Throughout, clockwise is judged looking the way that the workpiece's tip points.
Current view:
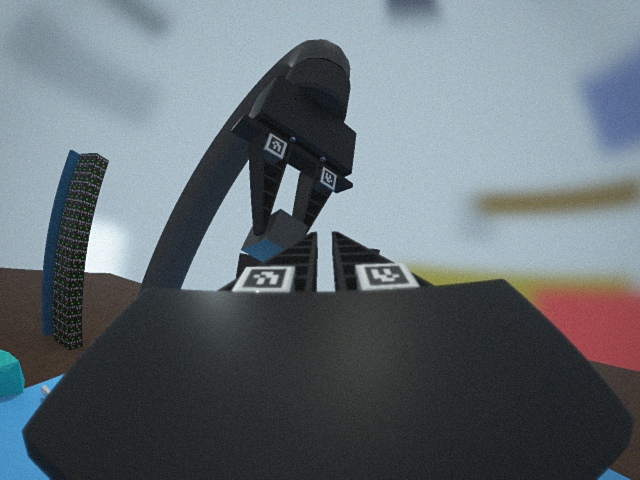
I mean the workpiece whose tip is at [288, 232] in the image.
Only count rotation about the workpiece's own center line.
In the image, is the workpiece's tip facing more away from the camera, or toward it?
Toward

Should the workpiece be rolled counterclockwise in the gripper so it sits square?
No
